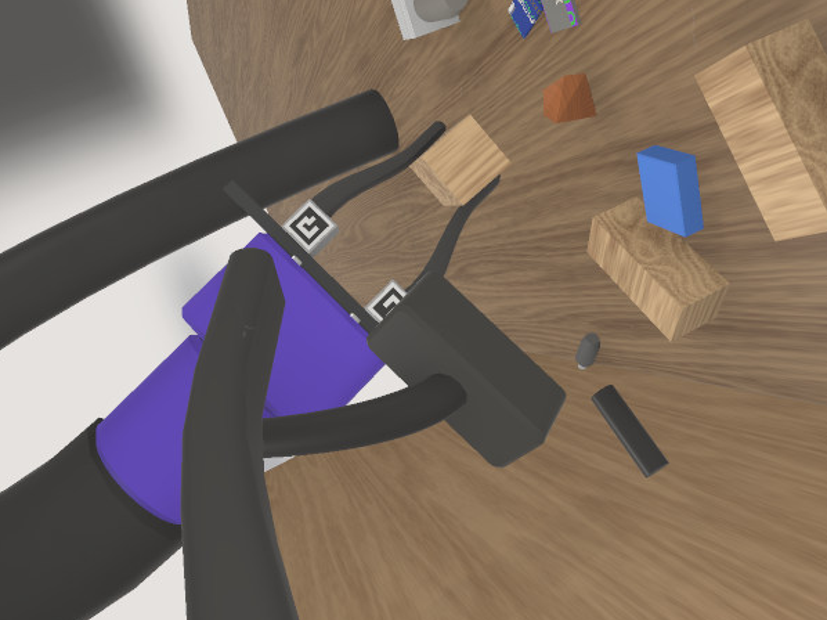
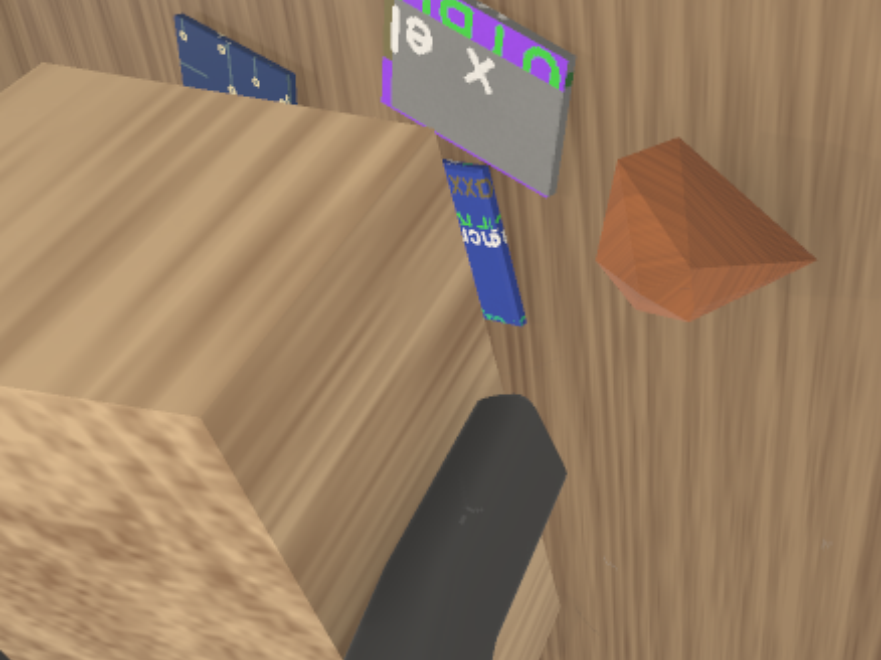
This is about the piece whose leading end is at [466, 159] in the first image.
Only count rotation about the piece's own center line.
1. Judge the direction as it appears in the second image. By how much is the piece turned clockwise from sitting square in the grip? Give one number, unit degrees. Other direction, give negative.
+5
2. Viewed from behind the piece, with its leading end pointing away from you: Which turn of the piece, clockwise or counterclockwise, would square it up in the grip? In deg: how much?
clockwise, 5°
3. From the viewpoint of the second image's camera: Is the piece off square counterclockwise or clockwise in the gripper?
clockwise
